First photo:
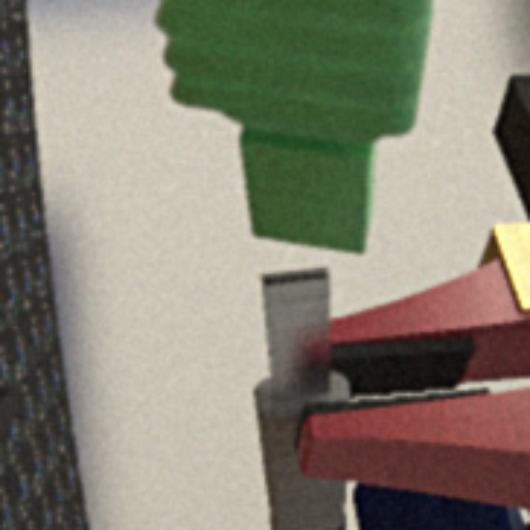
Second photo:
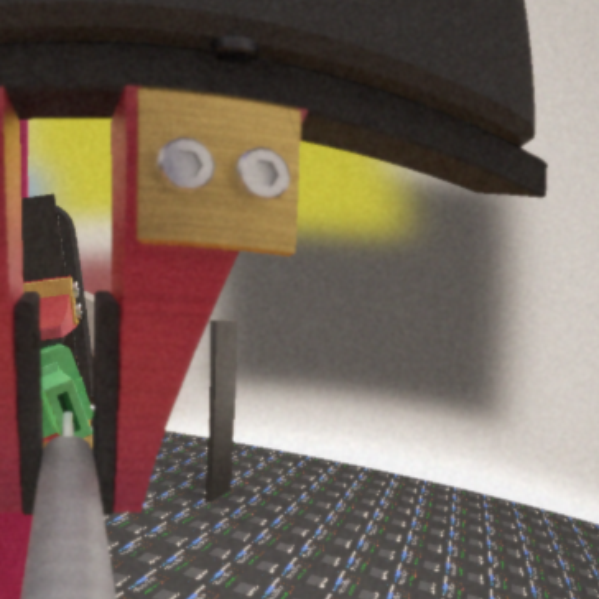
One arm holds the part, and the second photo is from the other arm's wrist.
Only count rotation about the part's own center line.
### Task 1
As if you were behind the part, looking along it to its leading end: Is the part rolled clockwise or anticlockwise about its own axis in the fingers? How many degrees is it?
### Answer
clockwise, 13 deg
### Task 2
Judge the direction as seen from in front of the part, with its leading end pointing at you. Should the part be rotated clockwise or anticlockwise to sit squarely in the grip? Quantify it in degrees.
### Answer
clockwise, 13 deg
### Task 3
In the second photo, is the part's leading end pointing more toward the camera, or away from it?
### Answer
toward
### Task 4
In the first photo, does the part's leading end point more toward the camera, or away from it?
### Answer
away
